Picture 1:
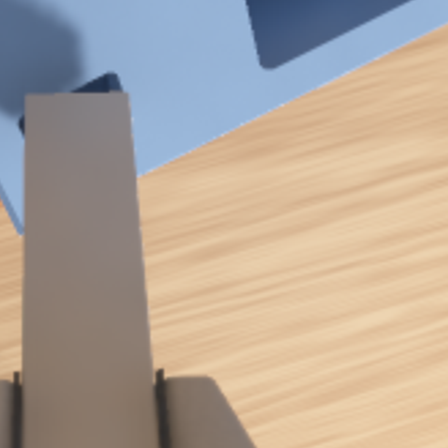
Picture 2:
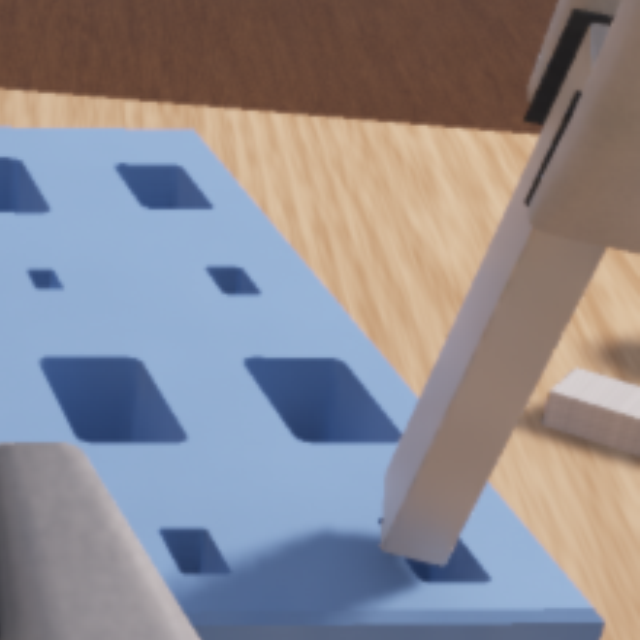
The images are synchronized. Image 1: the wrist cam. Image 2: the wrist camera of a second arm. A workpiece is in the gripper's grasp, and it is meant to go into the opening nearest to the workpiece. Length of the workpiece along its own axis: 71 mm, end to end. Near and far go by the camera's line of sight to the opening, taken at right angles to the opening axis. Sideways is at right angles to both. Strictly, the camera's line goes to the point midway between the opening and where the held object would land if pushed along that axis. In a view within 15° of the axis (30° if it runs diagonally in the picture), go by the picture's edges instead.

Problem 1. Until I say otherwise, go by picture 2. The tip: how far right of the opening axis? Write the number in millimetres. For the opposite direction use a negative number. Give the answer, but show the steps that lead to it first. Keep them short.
Tip at (414,518), opening at (433,549)
Gap along the axis ≈ 4.7 mm
Pushed straight in, it lands at (406,549)
Its miss has a component of 25.9 px left
Scale that way ≈ 7.81 px/mm
Offset = 25.9 / 7.81 = 3.3 mm
=> -3.3

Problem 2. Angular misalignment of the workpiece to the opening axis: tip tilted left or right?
Left

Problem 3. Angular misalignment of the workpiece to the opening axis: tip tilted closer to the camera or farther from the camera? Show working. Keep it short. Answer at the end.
If it were straight, the workpiece would be seen about 63° from end-on
It's seen about 49° from end-on
Its tail end leans 63 - 49 = 14° closer to the camera, so its tip points farther from the camera
=> Farther

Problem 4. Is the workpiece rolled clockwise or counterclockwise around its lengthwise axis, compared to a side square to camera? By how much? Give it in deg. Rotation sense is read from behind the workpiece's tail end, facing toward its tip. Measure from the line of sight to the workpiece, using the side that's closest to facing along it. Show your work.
Across its tip, its midline runs from (382,510) to (446,526)
Square to the camera, that would run from (383,505) to (445,531)
So it's rolled about 15° counterclockwise
=> Counterclockwise, 15°

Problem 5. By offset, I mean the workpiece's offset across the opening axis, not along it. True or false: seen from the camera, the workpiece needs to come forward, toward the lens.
False

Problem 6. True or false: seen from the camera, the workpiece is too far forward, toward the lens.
True

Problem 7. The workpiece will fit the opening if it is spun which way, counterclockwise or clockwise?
counterclockwise

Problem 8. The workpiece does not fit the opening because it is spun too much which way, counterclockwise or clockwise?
clockwise
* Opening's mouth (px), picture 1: (75,119)
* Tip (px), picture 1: (76,115)
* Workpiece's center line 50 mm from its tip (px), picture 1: (86,362)
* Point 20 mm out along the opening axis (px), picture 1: (113,187)
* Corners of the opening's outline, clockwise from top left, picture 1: (15,119), (115,68), (133,119), (37,168)
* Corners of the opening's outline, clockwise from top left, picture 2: (374,517), (444,517), (494,582), (421,583)
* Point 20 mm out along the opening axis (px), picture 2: (467,416)
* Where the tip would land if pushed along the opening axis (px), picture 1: (68,100)
